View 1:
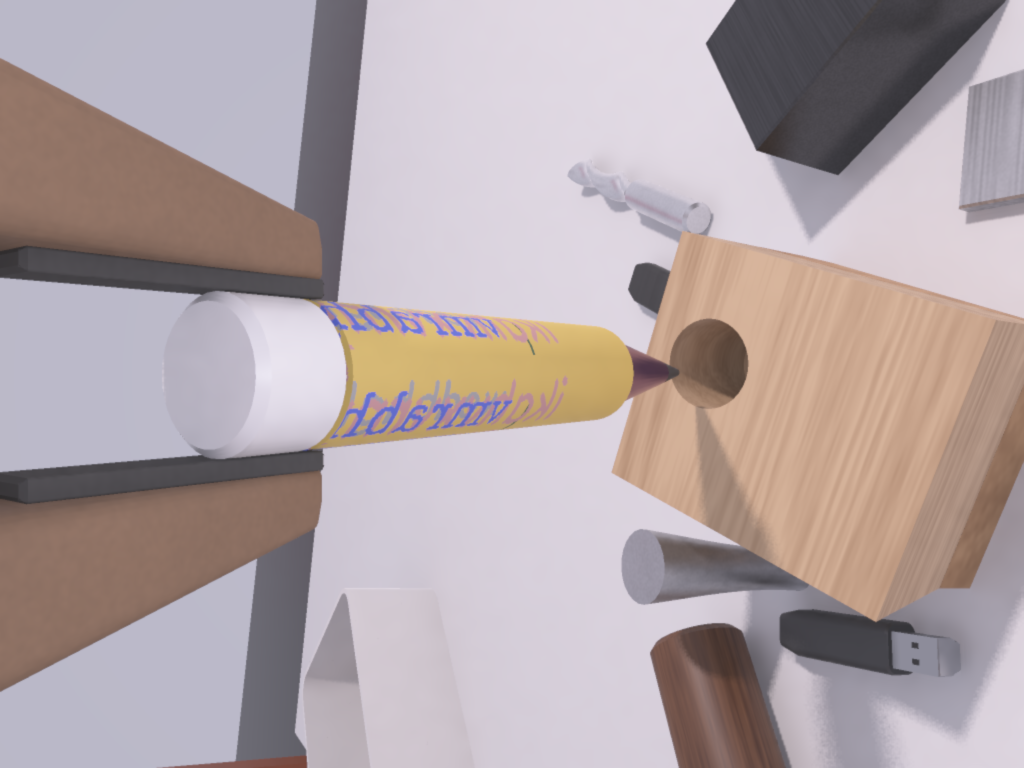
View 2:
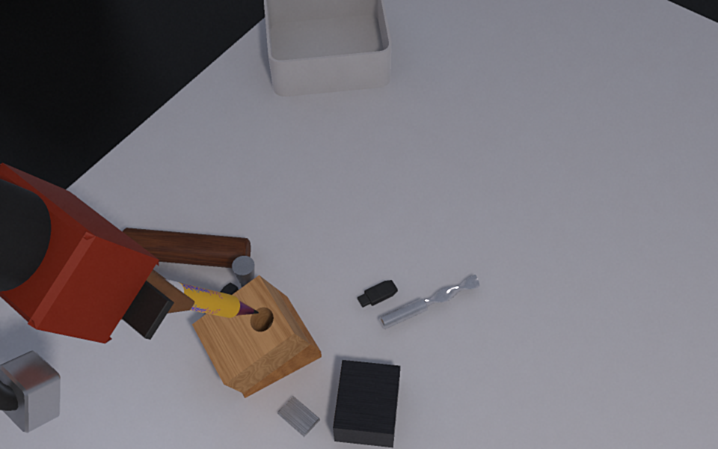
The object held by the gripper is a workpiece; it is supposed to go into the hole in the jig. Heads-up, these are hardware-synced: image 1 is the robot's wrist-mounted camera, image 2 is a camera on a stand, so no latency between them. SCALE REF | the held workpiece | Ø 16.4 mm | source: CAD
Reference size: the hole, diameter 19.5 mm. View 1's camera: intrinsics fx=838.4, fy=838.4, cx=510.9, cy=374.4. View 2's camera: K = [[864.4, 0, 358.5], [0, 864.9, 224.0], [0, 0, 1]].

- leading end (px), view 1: [675, 372]
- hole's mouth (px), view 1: [707, 363]
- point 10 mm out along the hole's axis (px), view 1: [681, 363]
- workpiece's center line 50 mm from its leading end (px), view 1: [554, 373]
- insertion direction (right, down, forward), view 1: [0.71, 0.00, 0.71]
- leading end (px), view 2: [257, 312]
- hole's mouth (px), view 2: [261, 319]
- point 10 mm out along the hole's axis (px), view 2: [256, 315]
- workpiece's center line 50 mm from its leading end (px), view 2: [220, 304]
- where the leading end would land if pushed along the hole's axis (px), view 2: [262, 315]
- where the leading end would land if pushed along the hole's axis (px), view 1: [697, 372]

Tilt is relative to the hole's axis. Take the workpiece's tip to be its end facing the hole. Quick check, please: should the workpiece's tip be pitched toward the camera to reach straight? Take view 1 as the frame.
Yes

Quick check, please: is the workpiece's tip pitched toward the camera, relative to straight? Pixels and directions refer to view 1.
No

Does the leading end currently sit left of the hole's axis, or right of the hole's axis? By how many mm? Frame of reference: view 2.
right, 0.1 mm
